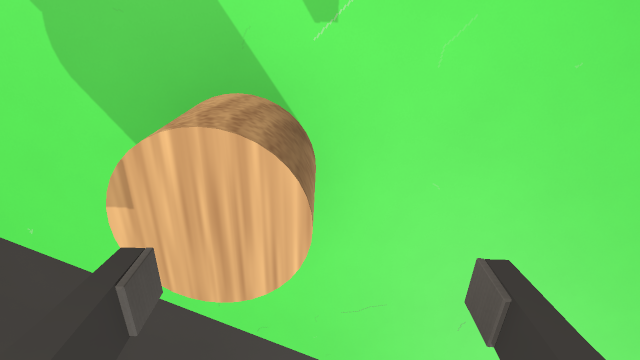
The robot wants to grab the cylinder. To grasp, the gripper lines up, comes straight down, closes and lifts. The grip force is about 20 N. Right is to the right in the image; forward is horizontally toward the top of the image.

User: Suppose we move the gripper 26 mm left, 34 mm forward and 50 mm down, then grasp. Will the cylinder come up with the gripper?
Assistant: No.

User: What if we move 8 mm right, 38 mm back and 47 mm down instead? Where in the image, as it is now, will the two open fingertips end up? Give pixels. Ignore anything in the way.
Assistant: (237, 266) and (432, 272)
